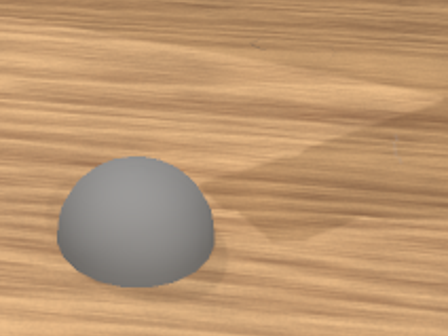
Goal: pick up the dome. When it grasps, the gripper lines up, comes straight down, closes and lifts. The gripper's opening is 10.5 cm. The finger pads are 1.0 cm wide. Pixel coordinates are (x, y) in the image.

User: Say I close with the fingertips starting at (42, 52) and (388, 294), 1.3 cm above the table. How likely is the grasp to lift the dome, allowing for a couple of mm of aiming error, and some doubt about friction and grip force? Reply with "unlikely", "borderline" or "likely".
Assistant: unlikely
